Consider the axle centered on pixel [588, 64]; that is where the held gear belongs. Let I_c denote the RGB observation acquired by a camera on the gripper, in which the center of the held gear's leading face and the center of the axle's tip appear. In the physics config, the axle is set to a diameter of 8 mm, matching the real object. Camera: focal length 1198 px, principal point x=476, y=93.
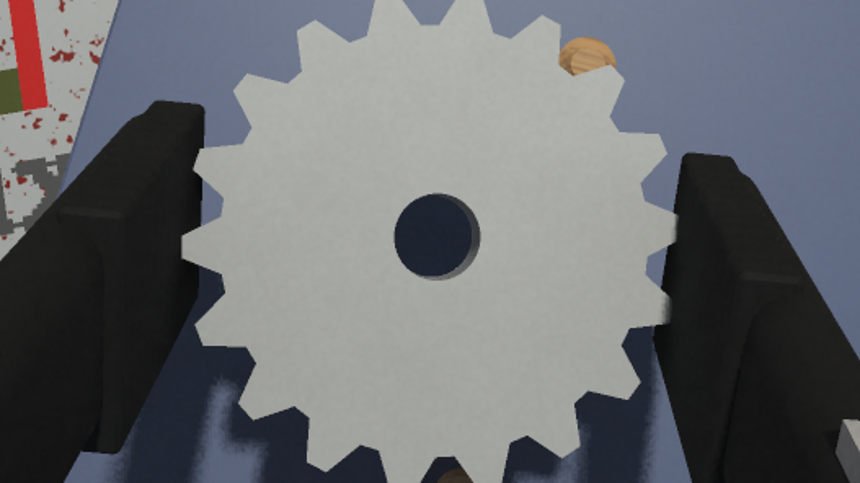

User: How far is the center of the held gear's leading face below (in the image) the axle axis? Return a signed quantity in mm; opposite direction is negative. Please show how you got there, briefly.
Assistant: Lower end at x=431, y=236, axle at x=588, y=64
Gap along the axis ≈ 13.1 mm
Pushed straight on, it lands at x=430, y=237
Its miss has a component of 174.0 px down in the image
Scale that way ≈ 7.68 px/mm
Offset = 174.0 / 7.68 = 22.7 mm
Final answer: 22.7
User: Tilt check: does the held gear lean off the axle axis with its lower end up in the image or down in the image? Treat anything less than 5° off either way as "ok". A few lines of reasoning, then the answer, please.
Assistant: Lower end at x=431, y=236
10 mm back along its center line: x=437, y=236
If it were straight, that would be at x=433, y=234
The difference has a component of 2.3 px down in the image
At about 9.24 px/mm, that's 2.3 / 9.24 = 0.2 mm
Its tail end leans asin(0.2 / 10) = 1° that way, so its lower end points up in the image
Final answer: ok
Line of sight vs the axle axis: 12°
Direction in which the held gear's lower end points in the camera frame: [-0.10, 0.11, 0.99]
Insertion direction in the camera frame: [-0.05, 0.13, 0.99]
